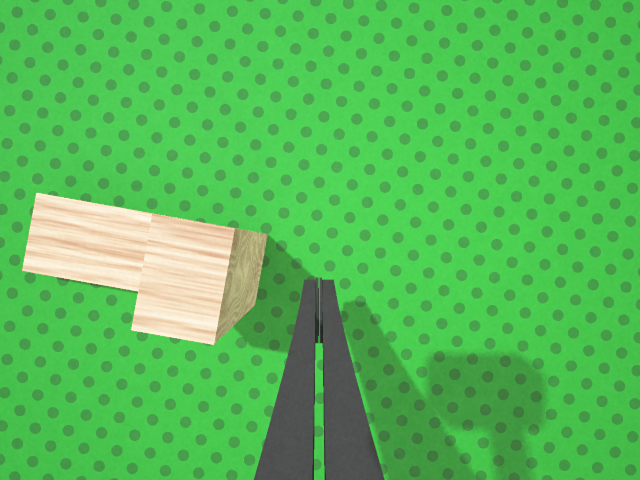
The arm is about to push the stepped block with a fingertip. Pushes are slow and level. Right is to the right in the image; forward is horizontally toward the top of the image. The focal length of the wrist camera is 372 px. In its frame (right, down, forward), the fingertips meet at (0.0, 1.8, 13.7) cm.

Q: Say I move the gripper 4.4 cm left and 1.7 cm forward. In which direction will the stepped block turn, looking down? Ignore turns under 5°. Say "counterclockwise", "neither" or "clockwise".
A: counterclockwise

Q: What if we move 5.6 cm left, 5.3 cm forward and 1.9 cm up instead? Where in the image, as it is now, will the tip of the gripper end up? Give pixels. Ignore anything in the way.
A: (142, 128)

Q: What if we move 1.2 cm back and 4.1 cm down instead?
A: (319, 303)
